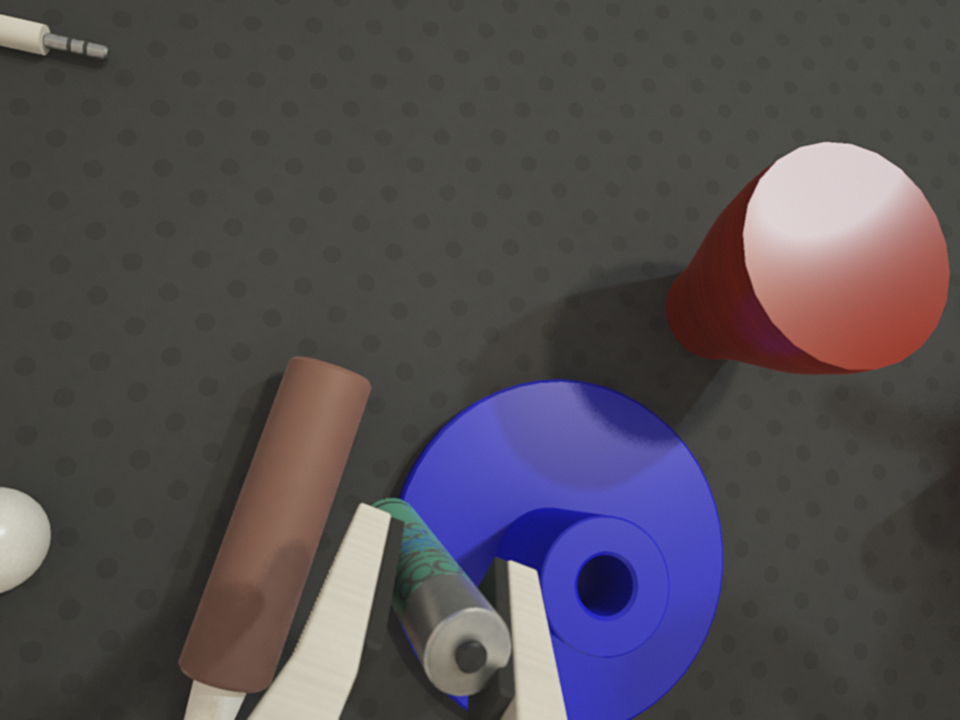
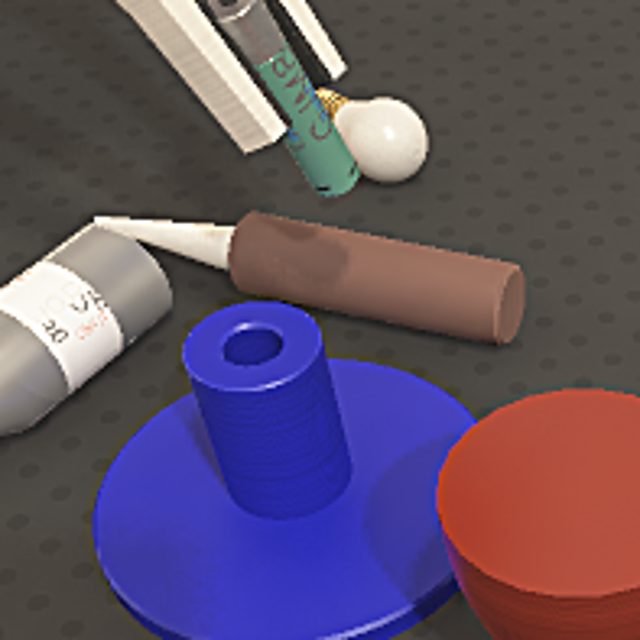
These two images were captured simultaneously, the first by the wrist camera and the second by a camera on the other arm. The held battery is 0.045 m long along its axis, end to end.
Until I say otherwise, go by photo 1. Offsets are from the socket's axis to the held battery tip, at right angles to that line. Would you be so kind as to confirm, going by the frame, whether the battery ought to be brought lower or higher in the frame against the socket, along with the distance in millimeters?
Lower, 12 mm
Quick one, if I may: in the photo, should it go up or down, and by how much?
Down, 12 mm
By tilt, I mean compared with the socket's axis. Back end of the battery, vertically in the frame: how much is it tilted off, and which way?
15.0°, down
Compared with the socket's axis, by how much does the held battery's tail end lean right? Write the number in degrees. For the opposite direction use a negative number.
7.5
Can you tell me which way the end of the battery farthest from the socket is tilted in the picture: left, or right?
Right
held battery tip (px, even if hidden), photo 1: (387, 527)
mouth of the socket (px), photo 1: (606, 586)
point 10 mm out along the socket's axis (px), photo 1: (628, 594)
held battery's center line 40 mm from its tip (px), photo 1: (458, 637)
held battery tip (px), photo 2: (337, 180)
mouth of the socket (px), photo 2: (252, 343)
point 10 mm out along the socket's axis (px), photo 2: (240, 303)
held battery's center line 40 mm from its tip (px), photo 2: (240, 19)
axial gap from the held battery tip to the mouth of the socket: 8 mm
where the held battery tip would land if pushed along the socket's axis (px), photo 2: (343, 211)
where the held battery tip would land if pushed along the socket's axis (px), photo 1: (383, 524)
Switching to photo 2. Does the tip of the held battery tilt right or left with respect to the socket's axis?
right
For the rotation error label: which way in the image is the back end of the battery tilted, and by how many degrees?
Left, 16.5°
